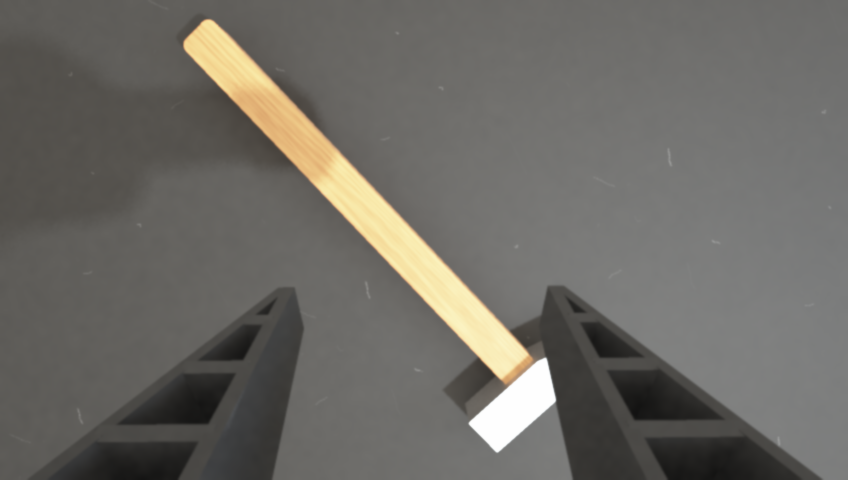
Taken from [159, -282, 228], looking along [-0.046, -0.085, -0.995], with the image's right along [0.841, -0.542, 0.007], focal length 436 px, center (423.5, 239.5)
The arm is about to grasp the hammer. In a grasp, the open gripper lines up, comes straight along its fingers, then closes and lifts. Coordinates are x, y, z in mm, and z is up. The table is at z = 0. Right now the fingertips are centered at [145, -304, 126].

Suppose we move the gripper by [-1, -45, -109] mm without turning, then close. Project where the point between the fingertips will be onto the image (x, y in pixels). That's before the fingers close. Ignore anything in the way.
[469, 327]

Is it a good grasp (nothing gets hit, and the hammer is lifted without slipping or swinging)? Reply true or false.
false

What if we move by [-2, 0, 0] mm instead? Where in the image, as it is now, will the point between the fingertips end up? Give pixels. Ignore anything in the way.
[416, 311]

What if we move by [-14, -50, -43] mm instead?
[464, 415]

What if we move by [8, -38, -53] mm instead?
[495, 343]

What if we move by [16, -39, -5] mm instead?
[559, 395]
